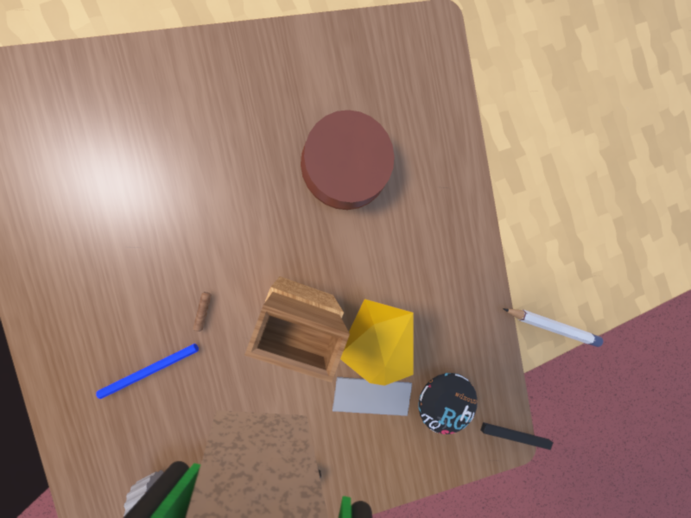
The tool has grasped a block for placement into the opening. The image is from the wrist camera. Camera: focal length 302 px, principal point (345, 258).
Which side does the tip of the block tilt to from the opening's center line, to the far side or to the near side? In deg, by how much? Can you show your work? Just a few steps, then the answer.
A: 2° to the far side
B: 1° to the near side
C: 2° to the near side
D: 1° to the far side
If it were straight, the block would be seen about 32° from end-on
It's seen about 34° from end-on
Its back end leans 34 - 32 = 2° to the far side, so its tip points to the near side
So: C
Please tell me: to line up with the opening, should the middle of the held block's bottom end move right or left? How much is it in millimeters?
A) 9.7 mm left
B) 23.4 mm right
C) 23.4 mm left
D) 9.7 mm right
D
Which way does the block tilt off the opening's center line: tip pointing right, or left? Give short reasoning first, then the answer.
Tip at (259, 429)
30 mm back along its center line: (256, 505)
If it were straight, that would be at (242, 501)
The difference has a component of 15.1 px right
At about 4.08 px/mm, that's 15.1 / 4.08 = 3.7 mm
Its back end leans asin(3.7 / 30) = 7° that way, so its tip points left
So: left
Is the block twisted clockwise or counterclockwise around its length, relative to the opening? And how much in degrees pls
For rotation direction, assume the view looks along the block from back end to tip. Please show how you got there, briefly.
Across its tip, its midline runs from (212, 427) to (303, 431)
Matched to the opening, that would run from (214, 420) to (301, 437)
So it's rolled about 9° counterclockwise
So: 9° counterclockwise
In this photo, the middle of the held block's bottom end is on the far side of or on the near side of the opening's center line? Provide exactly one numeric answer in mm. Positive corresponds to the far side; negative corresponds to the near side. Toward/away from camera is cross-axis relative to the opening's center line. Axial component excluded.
18.4
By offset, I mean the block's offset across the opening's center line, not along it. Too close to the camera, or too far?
Too far.
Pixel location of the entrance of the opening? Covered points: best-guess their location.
(298, 344)
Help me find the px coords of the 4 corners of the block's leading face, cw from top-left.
(216, 409), (306, 415), (299, 447), (209, 444)
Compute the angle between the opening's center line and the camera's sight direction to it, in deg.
18
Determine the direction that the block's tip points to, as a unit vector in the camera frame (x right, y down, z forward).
[-0.25, -0.10, 0.96]
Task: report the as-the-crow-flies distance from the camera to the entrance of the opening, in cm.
15.2 cm
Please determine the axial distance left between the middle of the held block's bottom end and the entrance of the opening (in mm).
39.4
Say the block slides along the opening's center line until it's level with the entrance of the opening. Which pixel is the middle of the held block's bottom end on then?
(271, 379)
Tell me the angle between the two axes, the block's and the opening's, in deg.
7
